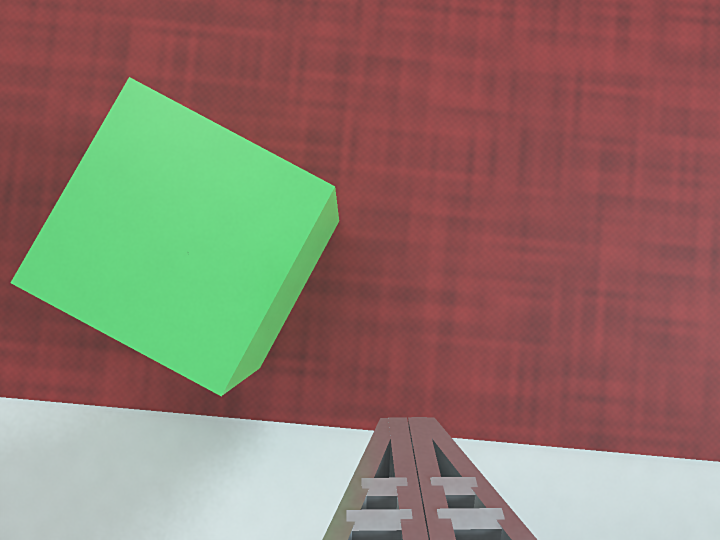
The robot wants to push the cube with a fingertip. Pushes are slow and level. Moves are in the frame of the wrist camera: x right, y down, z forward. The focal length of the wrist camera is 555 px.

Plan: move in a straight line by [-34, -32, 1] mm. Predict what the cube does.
It slides along with almost no turn.

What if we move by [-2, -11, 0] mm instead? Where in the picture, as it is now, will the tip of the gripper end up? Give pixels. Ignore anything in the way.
[393, 385]

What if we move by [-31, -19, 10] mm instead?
[243, 336]
